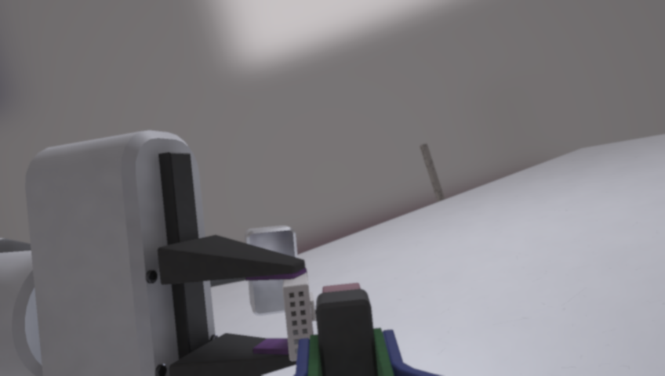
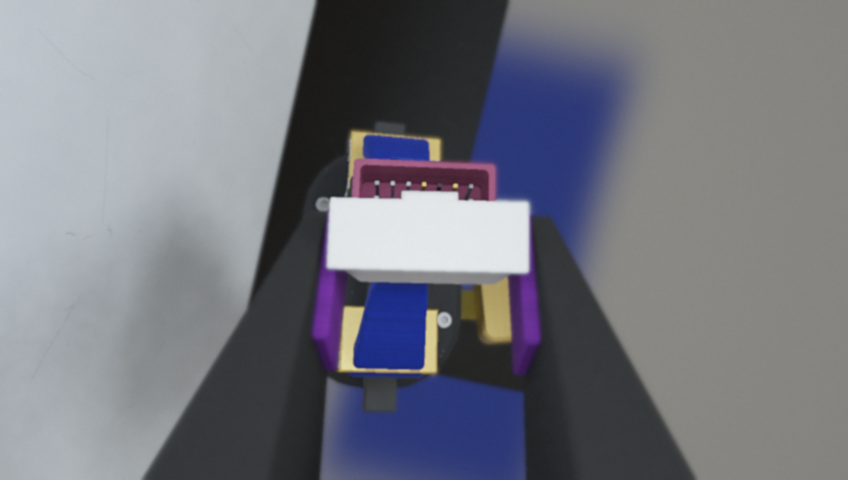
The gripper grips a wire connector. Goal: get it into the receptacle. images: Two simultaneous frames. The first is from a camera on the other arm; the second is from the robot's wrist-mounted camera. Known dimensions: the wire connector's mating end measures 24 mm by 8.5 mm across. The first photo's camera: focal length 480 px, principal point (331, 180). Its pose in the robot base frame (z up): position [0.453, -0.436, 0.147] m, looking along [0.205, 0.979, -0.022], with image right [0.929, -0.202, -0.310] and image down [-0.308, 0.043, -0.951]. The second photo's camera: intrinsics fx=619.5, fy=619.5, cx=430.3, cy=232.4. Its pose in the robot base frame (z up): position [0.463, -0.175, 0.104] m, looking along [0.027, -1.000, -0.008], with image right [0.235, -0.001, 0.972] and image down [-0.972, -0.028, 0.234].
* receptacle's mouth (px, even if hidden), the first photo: (345, 327)
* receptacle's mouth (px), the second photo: (424, 189)
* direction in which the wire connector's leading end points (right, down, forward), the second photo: [-0.01, 0.15, 0.99]
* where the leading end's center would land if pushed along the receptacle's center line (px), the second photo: (425, 265)
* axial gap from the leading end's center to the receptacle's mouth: 7.2 mm
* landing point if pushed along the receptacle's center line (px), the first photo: (297, 330)
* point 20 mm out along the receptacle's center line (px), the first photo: (343, 307)
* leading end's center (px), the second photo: (428, 258)

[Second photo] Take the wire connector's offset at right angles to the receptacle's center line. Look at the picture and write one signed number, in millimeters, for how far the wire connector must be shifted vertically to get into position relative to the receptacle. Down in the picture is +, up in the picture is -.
-14.5 mm

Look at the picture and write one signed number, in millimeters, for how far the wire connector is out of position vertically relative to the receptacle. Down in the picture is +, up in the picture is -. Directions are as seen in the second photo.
+14.5 mm
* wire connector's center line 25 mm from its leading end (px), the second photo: (428, 237)

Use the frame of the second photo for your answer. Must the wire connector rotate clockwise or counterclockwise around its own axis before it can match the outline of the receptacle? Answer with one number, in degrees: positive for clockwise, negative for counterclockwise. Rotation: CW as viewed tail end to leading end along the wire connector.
0

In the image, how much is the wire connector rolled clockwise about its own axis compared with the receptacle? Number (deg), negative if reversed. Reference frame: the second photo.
0

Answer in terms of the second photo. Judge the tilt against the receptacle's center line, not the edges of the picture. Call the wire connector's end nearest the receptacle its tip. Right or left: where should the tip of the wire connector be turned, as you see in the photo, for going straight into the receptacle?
left

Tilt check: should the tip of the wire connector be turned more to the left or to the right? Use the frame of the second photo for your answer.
left

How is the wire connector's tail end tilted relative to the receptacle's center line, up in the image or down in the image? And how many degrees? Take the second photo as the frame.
down, 4°

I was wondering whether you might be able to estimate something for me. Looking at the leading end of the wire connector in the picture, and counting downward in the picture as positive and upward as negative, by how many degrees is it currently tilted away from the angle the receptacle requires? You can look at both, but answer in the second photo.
-4°
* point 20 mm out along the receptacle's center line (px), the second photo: (432, 151)
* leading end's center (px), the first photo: (299, 322)

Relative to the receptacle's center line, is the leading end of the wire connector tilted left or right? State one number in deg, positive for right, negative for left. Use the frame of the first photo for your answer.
+4

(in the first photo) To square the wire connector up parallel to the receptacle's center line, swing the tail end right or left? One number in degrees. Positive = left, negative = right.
-4
